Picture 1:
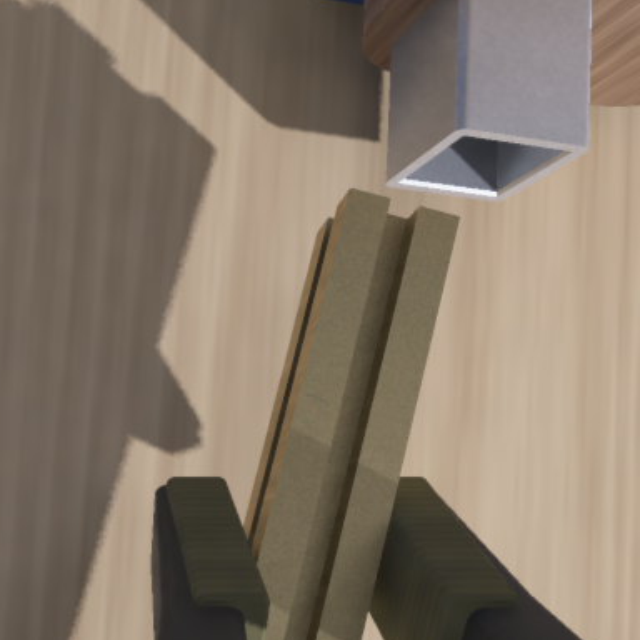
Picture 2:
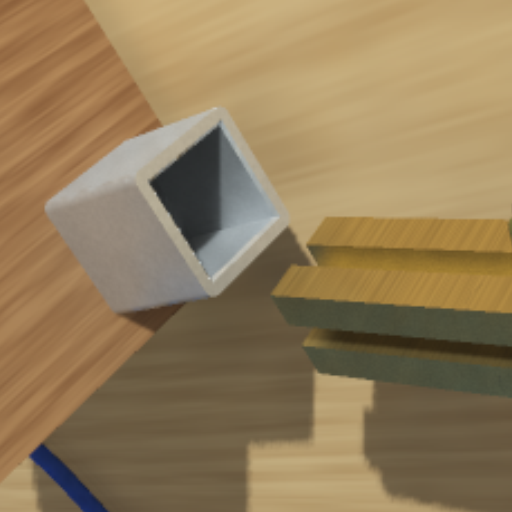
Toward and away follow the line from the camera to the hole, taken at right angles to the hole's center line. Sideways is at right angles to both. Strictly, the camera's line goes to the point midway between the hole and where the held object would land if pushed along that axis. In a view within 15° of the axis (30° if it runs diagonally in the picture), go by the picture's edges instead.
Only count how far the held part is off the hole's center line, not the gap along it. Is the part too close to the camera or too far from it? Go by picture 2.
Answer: Too far
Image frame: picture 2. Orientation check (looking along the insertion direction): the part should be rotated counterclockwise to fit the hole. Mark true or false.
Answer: False
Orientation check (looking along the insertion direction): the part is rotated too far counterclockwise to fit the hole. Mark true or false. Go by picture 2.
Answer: True
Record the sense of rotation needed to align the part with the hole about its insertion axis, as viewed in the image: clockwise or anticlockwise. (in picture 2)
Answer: clockwise
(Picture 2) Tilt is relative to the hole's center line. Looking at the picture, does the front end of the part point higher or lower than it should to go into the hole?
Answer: higher
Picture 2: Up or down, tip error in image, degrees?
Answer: Up 11°
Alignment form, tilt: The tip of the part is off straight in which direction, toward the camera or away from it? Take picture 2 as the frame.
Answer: The tip is off straight by 4° toward the camera.
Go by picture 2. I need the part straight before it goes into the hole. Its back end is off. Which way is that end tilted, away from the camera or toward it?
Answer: Away from the camera.
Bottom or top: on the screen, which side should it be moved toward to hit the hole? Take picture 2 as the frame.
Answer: top
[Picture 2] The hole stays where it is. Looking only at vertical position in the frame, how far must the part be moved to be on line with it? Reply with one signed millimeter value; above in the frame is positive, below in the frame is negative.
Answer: +16 mm
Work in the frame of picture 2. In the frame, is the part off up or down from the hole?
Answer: down
